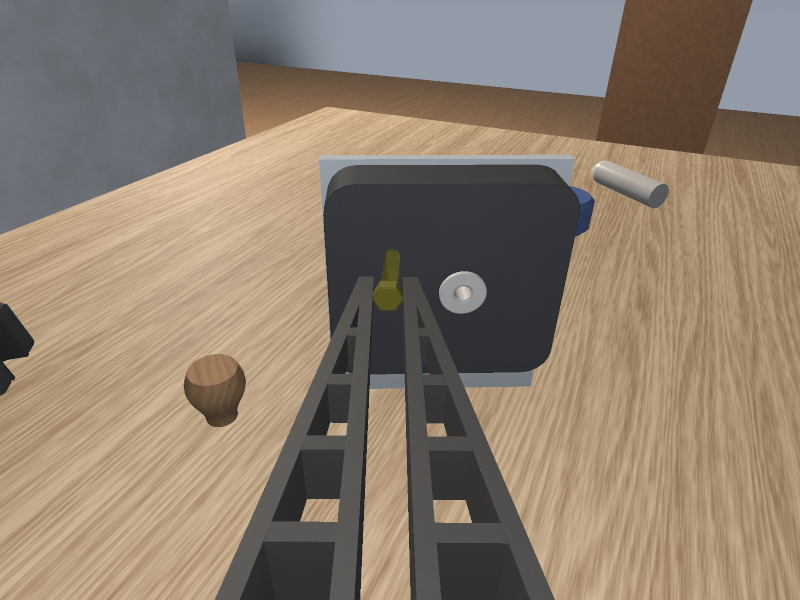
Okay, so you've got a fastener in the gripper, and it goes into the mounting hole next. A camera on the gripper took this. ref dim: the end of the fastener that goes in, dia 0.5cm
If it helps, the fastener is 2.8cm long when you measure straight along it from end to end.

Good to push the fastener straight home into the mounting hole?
Not yet. Tilt the fastener's back end 4° right and 3° farther from the camera, pivoting on its leading end. Move the fastener 0.021 m right and 0.028 m farther from the camera. Then slide it straight in.
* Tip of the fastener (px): (392, 256)
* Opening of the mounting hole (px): (463, 294)
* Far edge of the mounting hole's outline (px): (464, 301)
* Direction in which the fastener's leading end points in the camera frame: [0.06, -0.49, 0.87]
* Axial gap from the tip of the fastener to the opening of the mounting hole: 0.012 m
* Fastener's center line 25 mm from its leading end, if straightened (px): (395, 297)
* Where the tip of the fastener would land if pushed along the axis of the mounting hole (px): (391, 239)
